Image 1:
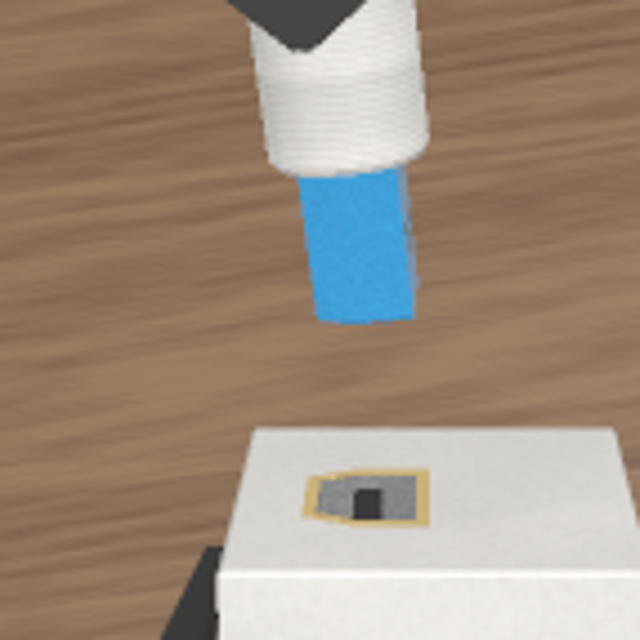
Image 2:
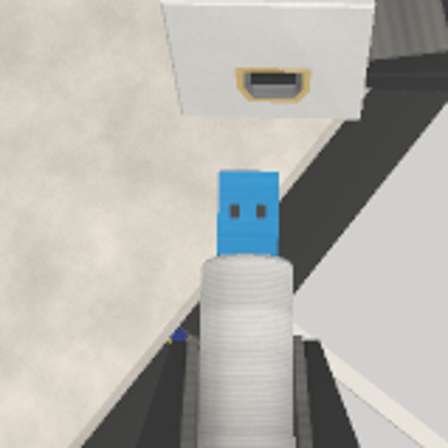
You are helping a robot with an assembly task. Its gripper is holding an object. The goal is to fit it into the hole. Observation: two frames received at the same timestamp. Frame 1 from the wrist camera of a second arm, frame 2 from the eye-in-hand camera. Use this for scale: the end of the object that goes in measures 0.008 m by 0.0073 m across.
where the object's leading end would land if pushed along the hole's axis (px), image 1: (371, 480)
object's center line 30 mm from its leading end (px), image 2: (245, 399)
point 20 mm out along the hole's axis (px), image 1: (363, 250)
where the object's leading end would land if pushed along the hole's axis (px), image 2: (252, 84)
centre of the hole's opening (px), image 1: (367, 496)
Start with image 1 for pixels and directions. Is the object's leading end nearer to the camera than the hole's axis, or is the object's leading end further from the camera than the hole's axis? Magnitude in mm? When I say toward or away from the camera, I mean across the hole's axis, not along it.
further, 3 mm
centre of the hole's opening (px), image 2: (273, 85)
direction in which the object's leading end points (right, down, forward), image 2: [0.01, -0.96, 0.27]
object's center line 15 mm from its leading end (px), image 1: (344, 115)
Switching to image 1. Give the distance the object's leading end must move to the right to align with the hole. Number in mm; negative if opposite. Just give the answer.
0
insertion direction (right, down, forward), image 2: [0.03, -0.93, 0.37]
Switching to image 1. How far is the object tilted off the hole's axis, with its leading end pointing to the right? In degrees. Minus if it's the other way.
6
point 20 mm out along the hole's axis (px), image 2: (269, 216)
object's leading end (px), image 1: (368, 306)
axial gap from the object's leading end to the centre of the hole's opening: 15 mm
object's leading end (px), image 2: (248, 179)
